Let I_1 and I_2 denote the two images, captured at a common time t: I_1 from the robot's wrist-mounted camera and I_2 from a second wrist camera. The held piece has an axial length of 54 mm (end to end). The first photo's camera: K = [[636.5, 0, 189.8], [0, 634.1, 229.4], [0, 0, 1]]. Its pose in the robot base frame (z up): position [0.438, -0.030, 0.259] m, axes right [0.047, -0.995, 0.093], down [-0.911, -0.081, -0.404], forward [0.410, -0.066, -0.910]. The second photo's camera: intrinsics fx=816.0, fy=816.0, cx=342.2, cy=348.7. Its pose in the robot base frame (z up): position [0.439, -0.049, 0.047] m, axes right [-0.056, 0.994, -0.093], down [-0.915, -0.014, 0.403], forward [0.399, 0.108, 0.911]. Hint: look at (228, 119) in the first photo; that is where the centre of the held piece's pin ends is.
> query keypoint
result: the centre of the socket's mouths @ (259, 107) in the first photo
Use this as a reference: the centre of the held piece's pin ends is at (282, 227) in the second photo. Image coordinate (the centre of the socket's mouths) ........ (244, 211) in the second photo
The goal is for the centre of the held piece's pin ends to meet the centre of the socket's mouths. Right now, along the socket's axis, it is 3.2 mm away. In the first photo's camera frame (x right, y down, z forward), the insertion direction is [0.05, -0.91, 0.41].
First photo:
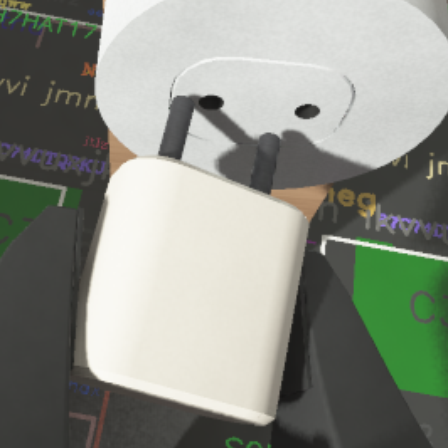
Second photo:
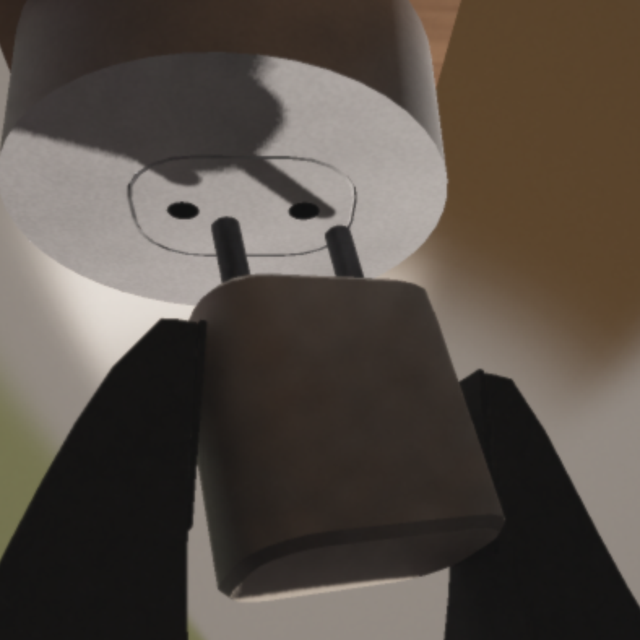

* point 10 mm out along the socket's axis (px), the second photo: (244, 266)
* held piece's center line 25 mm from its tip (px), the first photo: (200, 238)
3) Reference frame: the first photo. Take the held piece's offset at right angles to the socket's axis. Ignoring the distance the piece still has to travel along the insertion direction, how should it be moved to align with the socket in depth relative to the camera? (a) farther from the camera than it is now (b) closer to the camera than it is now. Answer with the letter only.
a
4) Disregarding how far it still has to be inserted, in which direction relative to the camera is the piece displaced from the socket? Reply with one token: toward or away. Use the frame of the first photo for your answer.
toward
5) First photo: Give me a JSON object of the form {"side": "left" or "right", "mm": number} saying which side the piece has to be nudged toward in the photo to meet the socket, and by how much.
{"side": "right", "mm": 6.0}
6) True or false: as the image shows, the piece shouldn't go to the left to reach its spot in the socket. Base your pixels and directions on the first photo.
True
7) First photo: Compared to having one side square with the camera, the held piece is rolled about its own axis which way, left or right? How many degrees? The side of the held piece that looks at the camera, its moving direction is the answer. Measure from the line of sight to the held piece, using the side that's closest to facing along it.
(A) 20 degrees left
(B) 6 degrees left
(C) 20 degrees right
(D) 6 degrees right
C
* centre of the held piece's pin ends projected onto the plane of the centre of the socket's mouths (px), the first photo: (228, 105)
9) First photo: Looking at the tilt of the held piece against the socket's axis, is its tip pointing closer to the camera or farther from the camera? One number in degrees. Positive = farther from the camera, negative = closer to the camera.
-4
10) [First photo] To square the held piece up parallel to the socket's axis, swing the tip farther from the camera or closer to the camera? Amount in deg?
4 degrees farther
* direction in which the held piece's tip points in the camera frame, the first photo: [0.22, -0.92, 0.32]
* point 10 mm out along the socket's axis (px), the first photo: (259, 151)
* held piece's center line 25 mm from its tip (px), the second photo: (316, 365)
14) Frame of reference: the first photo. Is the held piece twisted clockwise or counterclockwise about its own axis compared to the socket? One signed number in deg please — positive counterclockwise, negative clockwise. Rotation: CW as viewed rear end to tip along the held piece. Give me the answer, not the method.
-18
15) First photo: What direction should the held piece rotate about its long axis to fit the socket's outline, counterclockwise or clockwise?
counterclockwise
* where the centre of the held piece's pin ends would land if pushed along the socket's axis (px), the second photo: (282, 210)
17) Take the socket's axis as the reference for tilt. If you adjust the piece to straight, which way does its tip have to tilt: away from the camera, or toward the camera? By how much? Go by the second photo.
Toward the camera, 6 degrees
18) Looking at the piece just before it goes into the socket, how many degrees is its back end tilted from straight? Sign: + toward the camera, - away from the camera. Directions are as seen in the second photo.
+6°
